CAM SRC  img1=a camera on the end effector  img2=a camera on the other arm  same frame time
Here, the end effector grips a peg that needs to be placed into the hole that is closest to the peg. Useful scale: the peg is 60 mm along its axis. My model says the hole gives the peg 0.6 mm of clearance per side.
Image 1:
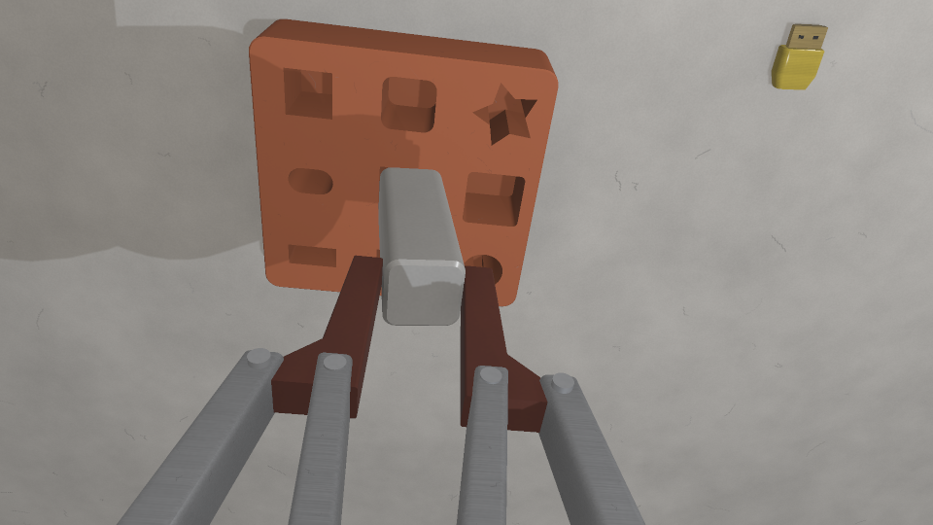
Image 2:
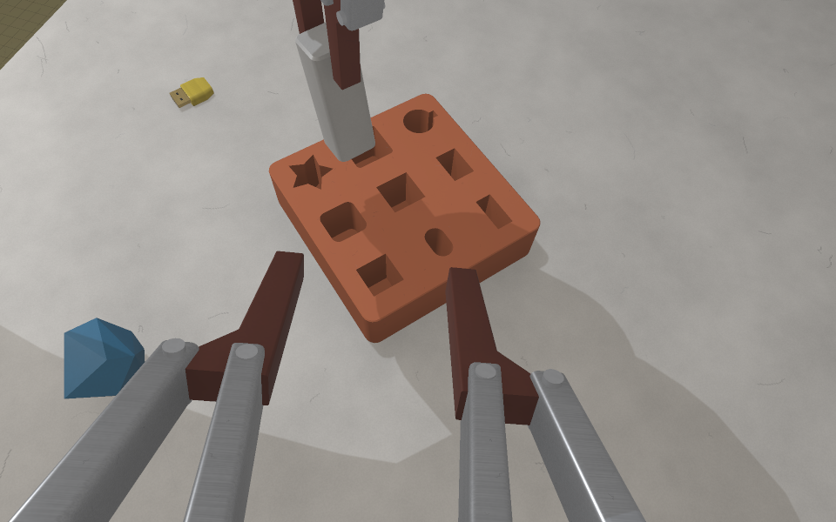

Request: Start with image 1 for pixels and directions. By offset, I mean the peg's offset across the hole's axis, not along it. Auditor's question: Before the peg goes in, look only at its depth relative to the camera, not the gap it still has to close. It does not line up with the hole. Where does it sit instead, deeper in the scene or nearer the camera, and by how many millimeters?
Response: Deeper in the scene, 11.3 mm
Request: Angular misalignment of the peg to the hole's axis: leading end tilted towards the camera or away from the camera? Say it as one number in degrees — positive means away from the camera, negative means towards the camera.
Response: 3.2
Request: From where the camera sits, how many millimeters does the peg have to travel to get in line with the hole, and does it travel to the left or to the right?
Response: 6.2 mm, to the left
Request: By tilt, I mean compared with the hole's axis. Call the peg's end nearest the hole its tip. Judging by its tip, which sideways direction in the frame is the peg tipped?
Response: Left
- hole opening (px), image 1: (408, 105)
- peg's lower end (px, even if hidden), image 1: (409, 195)
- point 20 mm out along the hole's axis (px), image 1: (404, 123)
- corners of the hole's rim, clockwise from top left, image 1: (382, 75), (437, 81), (433, 133), (380, 128)
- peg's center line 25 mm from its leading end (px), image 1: (414, 230)
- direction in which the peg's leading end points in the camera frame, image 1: [-0.14, -0.52, 0.84]
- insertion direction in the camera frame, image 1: [-0.01, -0.55, 0.84]
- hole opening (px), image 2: (343, 221)
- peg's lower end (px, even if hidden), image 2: (350, 143)
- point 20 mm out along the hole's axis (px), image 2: (340, 201)
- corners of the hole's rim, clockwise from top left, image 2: (317, 216), (350, 199), (369, 226), (335, 244)
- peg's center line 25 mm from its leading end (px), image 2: (340, 104)
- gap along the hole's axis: 54.9 mm
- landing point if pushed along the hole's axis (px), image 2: (357, 205)
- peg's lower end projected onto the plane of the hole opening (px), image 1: (418, 134)
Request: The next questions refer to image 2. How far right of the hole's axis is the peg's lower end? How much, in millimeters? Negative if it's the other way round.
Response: 8.9
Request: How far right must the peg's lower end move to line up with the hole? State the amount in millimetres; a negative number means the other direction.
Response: -8.9
